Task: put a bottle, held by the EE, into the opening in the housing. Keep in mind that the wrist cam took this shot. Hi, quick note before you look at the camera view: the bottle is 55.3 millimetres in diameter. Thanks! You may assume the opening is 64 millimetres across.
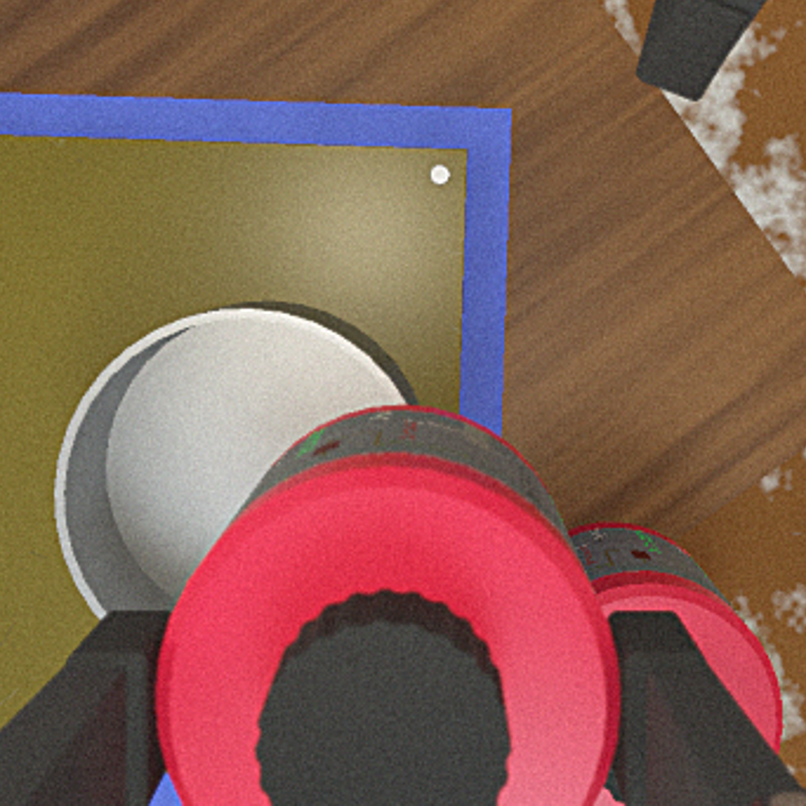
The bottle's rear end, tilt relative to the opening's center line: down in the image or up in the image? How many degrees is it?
0°

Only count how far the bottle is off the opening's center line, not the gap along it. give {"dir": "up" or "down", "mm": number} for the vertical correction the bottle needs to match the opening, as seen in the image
{"dir": "up", "mm": 8.6}

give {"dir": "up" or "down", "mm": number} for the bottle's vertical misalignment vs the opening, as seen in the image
{"dir": "down", "mm": 8.6}

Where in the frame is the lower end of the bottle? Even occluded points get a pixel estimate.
[401, 569]

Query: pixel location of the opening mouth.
[242, 497]

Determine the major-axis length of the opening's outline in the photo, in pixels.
357 px

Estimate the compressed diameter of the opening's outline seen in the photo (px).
354 px

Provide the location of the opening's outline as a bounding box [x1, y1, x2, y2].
[65, 319, 420, 675]

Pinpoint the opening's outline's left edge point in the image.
[64, 497]

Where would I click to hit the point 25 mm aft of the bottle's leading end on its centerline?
[396, 617]

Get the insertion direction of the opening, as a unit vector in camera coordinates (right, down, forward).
[0.00, 0.00, 1.00]

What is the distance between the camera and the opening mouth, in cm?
21.8 cm

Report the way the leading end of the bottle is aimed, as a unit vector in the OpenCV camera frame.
[0.00, 0.00, 1.00]

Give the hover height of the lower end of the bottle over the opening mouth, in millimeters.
15.0 mm

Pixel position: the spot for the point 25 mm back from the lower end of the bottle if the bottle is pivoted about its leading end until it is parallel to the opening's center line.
[396, 617]

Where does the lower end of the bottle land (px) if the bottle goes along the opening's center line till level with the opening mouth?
[404, 545]

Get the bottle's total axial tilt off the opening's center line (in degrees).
0°
